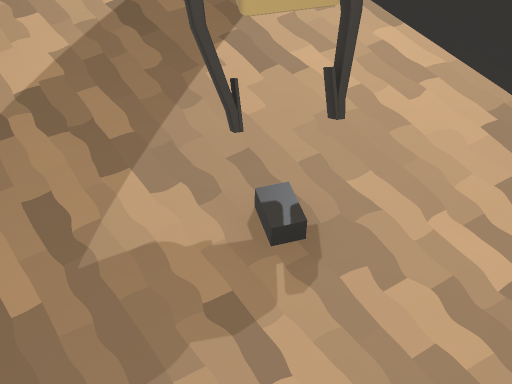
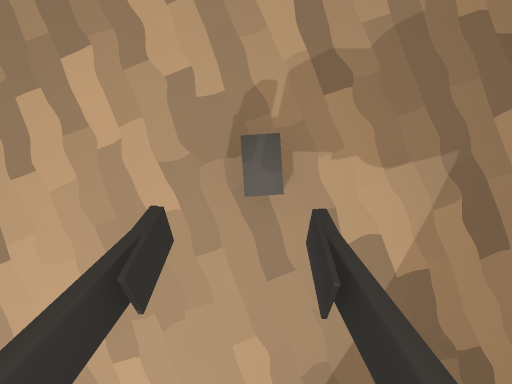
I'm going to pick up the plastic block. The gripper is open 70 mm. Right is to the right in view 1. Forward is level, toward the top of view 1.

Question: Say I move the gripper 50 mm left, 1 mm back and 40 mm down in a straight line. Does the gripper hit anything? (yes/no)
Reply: no
